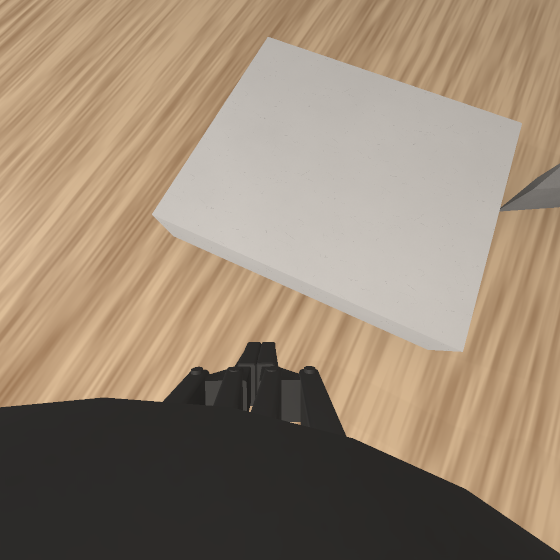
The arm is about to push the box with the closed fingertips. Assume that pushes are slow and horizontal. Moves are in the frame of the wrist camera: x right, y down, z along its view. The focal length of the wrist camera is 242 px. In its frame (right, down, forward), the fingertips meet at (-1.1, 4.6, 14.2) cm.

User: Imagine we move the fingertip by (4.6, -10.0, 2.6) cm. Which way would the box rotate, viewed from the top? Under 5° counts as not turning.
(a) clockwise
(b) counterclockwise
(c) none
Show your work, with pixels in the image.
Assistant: The push goes from (261, 358) to (331, 201).
In the image, it goes mostly up.
The center of mass is at (341, 181).
The push's line passes through the center of mass.
Pushing up, through the center of mass, slides it with almost no turn.
Answer: c
